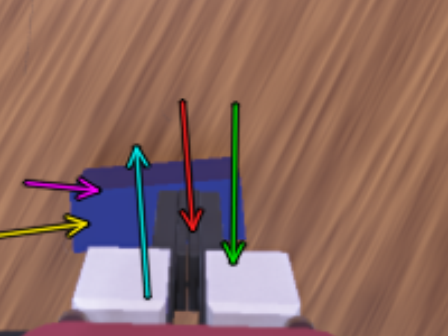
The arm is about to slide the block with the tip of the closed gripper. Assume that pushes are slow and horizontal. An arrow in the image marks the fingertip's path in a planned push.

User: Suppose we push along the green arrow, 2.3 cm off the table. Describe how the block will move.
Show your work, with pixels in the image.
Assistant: The push goes from [235, 104] to [233, 261].
In the image, it goes mostly down.
The center of mass is at [159, 201]. Projected to the push's height, it's at [158, 207].
The push's line passes right of the center of mass.
Pushing down, right of the center of mass, turns it clockwise.
Answer: It slides, and turns clockwise by about 55° (seen from above).
